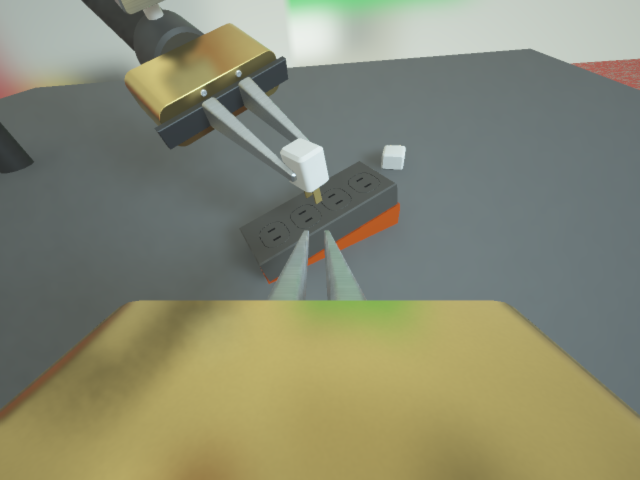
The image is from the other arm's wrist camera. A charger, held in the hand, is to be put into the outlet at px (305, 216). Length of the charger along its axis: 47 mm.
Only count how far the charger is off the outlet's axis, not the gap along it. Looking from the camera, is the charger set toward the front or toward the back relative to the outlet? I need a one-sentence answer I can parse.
It is set toward the front.

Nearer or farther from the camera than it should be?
nearer

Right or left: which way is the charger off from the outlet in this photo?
It's off to the right.

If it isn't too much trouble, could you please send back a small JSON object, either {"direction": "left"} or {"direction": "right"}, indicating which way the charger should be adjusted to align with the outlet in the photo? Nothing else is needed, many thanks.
{"direction": "left"}

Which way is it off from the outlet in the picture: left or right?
Right

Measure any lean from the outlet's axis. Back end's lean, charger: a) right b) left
a

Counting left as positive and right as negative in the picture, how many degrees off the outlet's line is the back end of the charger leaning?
-2°

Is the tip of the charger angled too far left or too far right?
Too far left

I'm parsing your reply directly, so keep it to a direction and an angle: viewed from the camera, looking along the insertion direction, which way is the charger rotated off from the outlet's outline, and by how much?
counterclockwise 11°

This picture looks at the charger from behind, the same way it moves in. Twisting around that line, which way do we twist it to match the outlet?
Clockwise.

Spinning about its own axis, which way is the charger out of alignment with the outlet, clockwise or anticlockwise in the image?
It's out anticlockwise.
